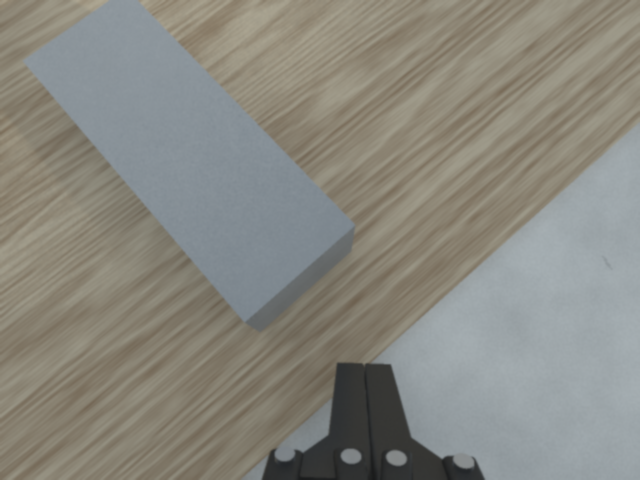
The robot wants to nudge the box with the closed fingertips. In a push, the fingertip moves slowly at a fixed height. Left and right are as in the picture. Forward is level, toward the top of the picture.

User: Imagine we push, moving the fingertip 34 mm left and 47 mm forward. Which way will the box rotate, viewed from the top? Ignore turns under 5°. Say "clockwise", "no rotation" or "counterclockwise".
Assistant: no rotation

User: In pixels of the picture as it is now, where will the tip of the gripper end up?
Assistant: [261, 251]

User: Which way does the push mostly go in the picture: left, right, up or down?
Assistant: up

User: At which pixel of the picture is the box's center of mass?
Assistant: [192, 159]

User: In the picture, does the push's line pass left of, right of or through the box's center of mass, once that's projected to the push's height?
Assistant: Through it
